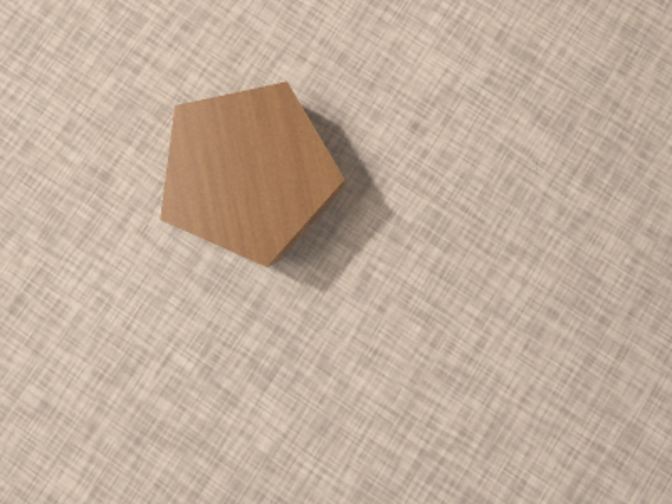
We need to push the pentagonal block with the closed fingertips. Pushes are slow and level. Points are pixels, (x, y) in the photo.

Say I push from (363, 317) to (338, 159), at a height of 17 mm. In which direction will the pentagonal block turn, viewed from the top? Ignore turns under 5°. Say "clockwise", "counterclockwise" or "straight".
counterclockwise
